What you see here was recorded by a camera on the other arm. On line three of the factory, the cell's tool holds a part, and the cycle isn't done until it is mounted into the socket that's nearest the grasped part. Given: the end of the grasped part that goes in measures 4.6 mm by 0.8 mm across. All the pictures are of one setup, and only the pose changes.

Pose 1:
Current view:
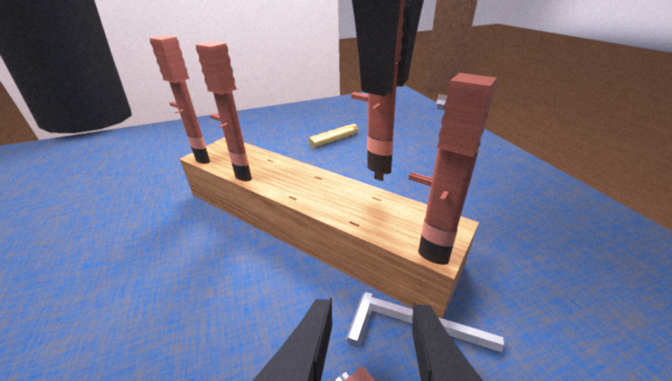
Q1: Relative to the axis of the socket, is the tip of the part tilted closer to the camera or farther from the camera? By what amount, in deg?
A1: 2.7 degrees farther

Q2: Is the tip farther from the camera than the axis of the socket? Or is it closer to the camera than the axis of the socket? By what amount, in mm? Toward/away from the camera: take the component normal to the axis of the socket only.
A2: 2 mm farther

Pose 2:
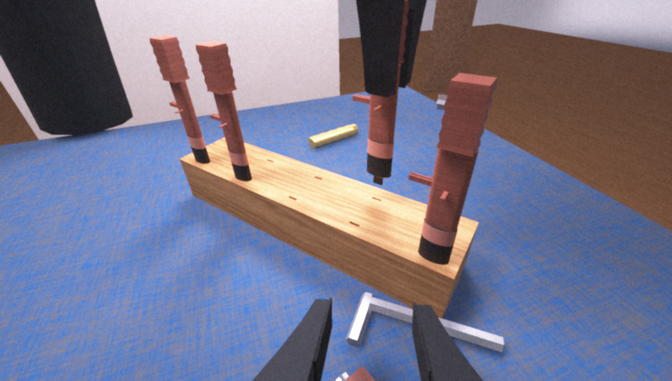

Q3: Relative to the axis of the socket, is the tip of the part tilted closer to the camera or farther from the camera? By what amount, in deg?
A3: 0.0 degrees

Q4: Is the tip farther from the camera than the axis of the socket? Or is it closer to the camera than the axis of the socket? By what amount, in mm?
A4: 0 mm

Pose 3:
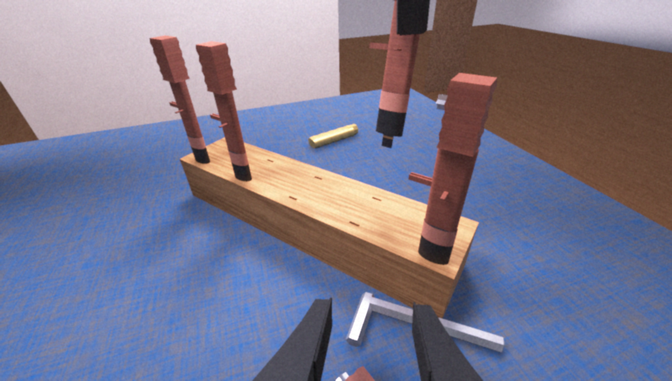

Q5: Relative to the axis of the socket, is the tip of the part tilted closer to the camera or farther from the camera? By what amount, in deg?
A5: 11.2 degrees closer

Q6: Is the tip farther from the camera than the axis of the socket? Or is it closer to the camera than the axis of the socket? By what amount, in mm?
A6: 0 mm

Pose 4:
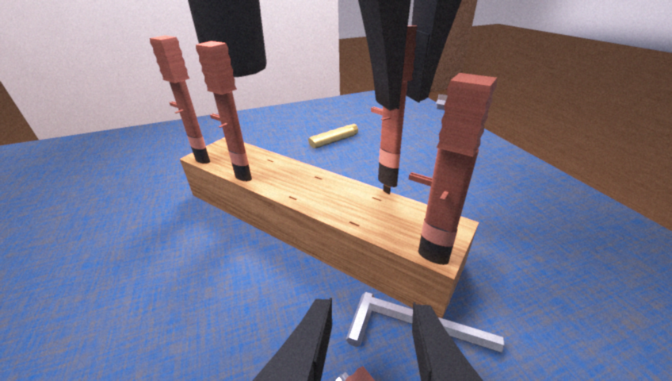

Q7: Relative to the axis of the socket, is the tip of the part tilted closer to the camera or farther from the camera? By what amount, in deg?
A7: 6.7 degrees closer

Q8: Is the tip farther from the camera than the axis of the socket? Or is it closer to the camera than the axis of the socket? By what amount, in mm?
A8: 5 mm farther

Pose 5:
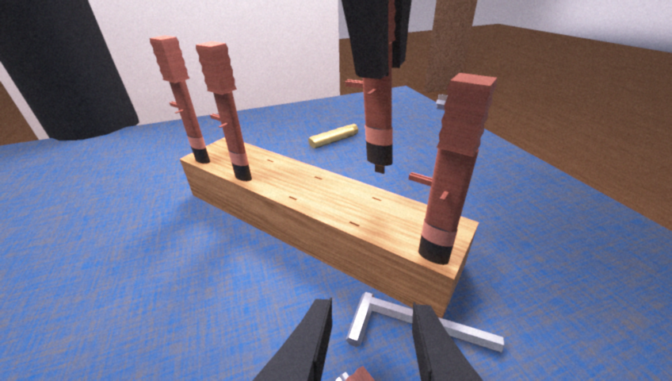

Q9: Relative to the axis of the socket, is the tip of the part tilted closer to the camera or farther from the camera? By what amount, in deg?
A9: 2.2 degrees farther

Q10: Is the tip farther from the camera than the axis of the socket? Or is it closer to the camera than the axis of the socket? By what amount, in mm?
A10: 3 mm closer

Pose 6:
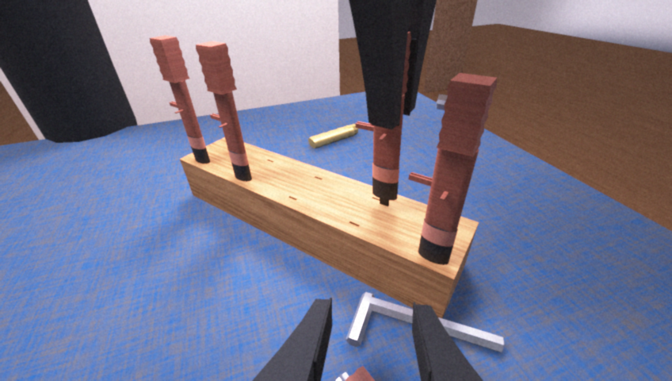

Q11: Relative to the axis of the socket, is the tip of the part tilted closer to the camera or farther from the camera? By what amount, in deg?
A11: 3.3 degrees farther

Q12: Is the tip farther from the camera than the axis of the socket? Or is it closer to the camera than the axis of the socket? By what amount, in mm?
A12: 6 mm closer
